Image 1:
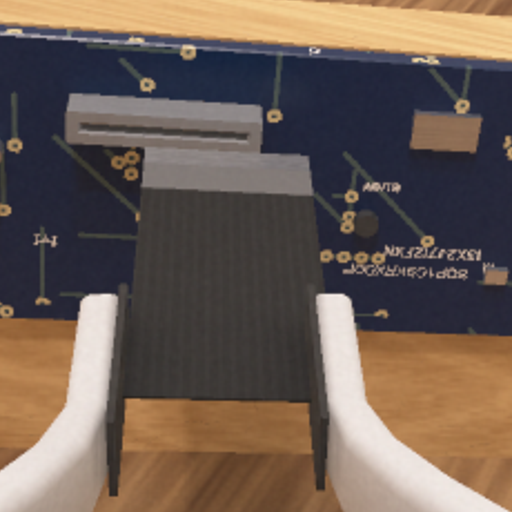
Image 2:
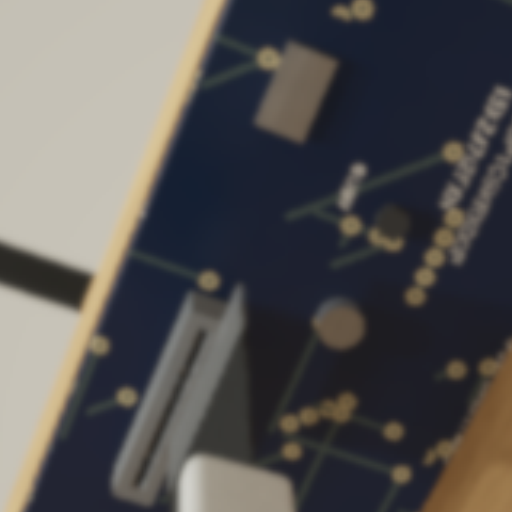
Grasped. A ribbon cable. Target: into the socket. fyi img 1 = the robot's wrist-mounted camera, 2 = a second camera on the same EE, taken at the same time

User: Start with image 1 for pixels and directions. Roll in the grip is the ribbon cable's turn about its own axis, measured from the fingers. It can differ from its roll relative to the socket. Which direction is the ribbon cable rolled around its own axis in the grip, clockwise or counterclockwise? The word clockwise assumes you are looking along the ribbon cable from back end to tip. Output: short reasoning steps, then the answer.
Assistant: Across its tip, its midline runs from x=147, y=148 to x=305, y=157
Square in the fingers, that would run from x=147, y=152 to x=305, y=154
So it's rolled about 3° clockwise
Answer: clockwise

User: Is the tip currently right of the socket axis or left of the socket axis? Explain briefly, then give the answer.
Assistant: Tip at x=227, y=153, socket at x=164, y=133
Gap along the axis ≈ 2.5 mm
Pushed straight in, it lands at x=227, y=143
Its miss has a component of 62.5 px right
Scale that way ≈ 7.96 px/mm
Offset = 62.5 / 7.96 = 7.9 mm
Answer: right

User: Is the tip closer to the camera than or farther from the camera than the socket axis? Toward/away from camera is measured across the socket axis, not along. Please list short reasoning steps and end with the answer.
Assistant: Image 1: tip at x=227, y=153, socket at x=164, y=133
Image 2: tip at x=205, y=366, socket at x=170, y=412
Let g be the gap along the axis, d the offset away from image 1's camera, and s the offset to the right in image 1
s ≈ 7.9 mm
In image 1 it looks 1.9 mm out along the axis: 0.47 g + 0.88 d - 0.04 s = 1.9
In image 2 it looks 3.6 mm across the axis (right is positive): 0.95 d + 0.3 s = 3.6
Solving: g = 2.3 mm, d = 1.3 mm
Answer: farther

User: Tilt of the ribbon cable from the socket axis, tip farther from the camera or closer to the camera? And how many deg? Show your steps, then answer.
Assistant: If it were straight, the ribbon cable would be seen about 29° from end-on
It's seen about 29° from end-on
Its back end leans 29 - 29 = 0°
Answer: 0°
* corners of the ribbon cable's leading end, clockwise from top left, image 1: x=147, y=146, x=305, y=155, x=305, y=159, x=147, y=150
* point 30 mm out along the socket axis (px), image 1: x=156, y=263
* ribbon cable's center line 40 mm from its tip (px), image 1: x=230, y=343
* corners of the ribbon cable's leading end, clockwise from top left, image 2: x=237, y=285, x=242, y=287, x=175, y=442, x=170, y=441
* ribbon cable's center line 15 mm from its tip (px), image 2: x=206, y=439
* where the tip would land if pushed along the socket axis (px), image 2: x=205, y=355
